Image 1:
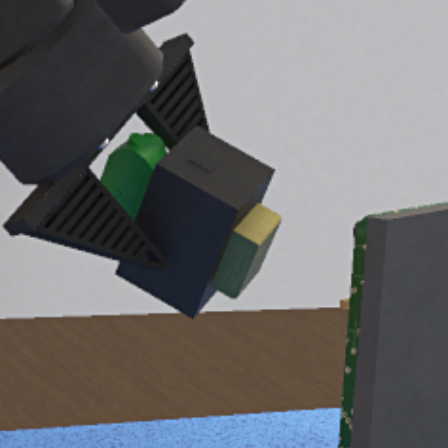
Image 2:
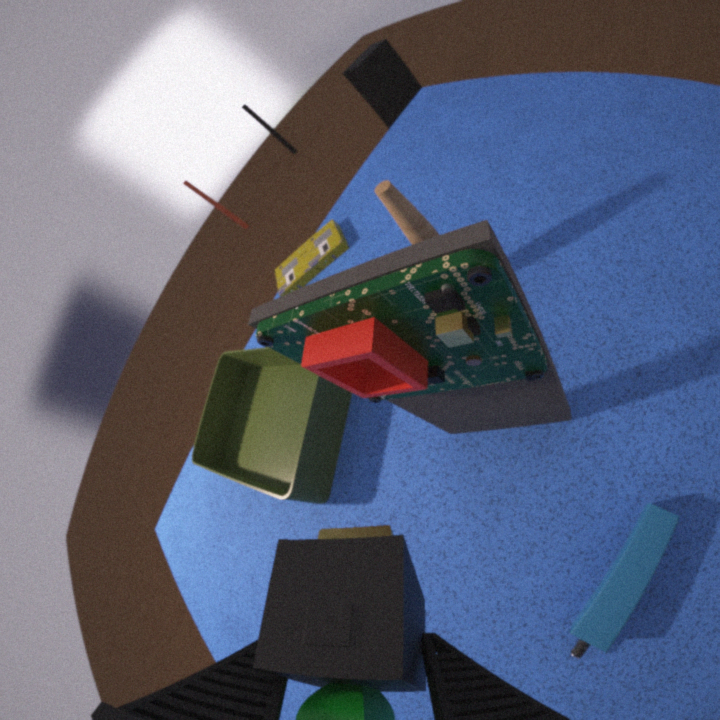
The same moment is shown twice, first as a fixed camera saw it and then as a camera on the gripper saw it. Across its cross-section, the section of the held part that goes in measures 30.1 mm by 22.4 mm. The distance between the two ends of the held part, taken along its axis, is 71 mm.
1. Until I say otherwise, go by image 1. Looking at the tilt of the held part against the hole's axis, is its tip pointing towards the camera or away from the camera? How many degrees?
away, 25°
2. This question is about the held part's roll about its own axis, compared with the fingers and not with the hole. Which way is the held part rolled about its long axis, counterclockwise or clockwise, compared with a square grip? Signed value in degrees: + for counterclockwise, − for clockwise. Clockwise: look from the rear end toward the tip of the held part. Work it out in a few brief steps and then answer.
Across its tip, its midline runs from (248, 284) to (271, 232)
Square in the fingers, that would run from (253, 277) to (265, 239)
So it's rolled about 18° counterclockwise
Answer: 18
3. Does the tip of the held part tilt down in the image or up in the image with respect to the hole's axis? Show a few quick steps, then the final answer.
Tip at (259, 258)
50 mm back along its center line: (150, 196)
If it were straight, that would be at (157, 241)
The difference has a component of 41.6 px up in the image
At about 2.51 px/mm, that's 41.6 / 2.51 = 16.6 mm
Its rear end leans asin(16.6 / 50) = 19° that way, so its tip points down in the image
Answer: down
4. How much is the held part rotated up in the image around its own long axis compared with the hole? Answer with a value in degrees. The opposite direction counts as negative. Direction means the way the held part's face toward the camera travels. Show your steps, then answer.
Across its tip, its midline runs from (248, 284) to (271, 232)
Matched to the hole, that would run from (243, 289) to (275, 227)
So it's rolled about 20° down in the image
Answer: -20
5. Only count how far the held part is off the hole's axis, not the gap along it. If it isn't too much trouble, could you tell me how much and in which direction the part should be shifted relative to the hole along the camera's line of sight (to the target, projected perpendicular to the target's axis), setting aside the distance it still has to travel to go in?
6.3 mm away from the camera
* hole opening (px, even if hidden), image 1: (403, 282)
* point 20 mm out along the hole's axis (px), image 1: (358, 274)
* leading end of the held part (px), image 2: (365, 546)
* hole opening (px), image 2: (366, 378)
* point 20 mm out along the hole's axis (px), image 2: (362, 429)
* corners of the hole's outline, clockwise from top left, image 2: (316, 369), (368, 358), (413, 387), (365, 394)
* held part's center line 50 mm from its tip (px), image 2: (355, 694)
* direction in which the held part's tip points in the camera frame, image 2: [0.06, -0.58, 0.81]
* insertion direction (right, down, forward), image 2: [0.09, -0.91, 0.40]
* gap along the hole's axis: 61.6 mm
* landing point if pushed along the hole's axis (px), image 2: (379, 375)
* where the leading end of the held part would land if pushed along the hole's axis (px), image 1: (395, 282)
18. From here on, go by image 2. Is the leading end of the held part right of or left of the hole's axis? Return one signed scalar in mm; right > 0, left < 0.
4.7
